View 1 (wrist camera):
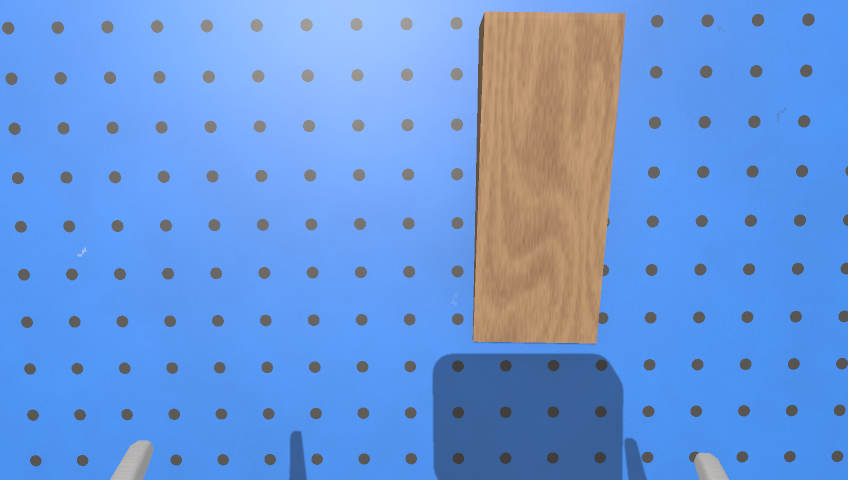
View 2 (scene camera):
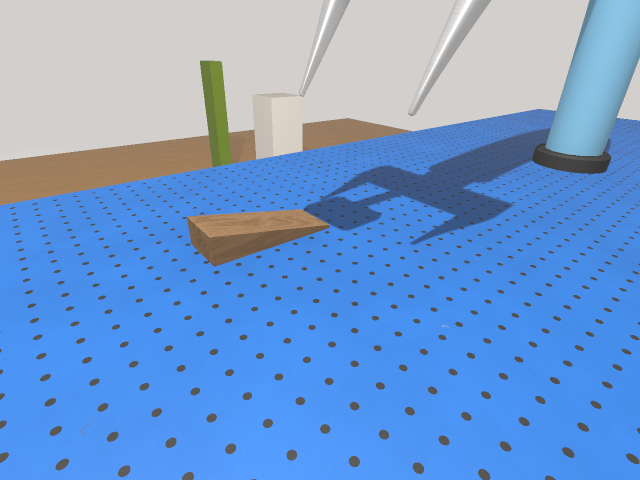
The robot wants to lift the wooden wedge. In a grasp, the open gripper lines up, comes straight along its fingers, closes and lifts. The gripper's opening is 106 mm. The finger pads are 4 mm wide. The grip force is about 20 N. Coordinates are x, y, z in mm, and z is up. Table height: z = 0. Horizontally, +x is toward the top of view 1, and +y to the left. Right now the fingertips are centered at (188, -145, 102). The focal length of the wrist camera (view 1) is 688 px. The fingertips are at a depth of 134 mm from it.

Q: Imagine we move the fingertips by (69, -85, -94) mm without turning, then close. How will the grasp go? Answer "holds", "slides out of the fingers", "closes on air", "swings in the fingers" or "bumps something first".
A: bumps something first

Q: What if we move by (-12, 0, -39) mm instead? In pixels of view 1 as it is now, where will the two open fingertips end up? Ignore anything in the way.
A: (215, 431) and (634, 441)

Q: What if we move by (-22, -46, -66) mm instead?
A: (401, 430) and (761, 438)
